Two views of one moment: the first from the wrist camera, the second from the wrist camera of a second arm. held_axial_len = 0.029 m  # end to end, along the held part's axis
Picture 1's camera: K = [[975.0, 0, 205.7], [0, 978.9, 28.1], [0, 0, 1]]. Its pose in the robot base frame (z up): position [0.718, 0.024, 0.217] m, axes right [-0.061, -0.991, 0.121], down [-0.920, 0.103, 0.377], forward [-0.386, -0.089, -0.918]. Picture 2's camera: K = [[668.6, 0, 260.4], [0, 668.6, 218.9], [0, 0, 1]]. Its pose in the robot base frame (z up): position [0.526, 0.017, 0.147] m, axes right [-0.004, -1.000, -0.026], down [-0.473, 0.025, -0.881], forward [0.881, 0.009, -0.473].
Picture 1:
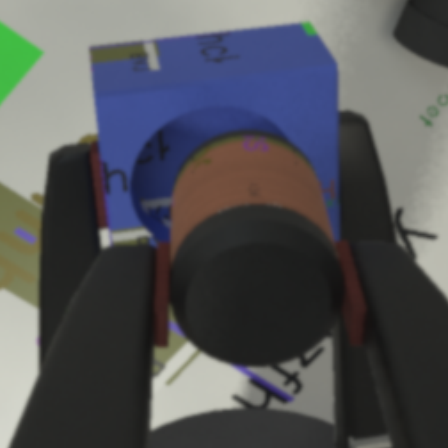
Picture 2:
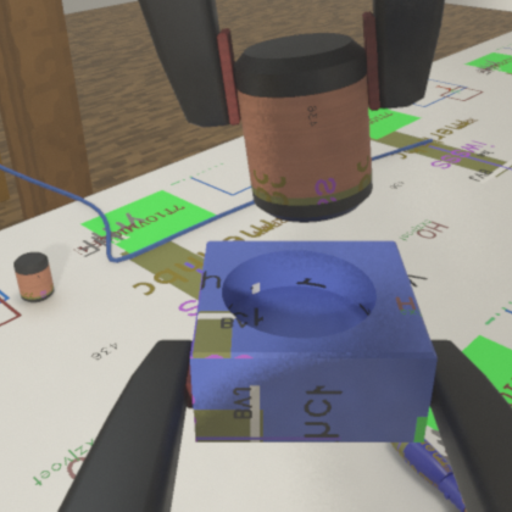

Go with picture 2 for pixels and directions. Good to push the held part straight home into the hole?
No. Swing the held part's rear end 7.4° right, pivoting on its leading end. Shift the held part 7.6 mm to the near side. Then slide it straight in.
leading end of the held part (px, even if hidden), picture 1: (245, 189)
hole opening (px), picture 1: (215, 182)
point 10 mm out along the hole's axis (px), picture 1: (224, 215)
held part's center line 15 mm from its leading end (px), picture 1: (251, 243)
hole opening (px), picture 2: (298, 289)
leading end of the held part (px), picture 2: (313, 200)
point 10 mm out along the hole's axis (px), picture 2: (300, 243)
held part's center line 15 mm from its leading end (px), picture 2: (305, 124)
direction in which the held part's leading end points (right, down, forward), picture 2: [0.13, 0.89, 0.43]
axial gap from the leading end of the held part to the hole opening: 14.9 mm
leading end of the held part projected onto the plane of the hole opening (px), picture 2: (310, 268)
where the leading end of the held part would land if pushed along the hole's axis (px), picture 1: (228, 142)
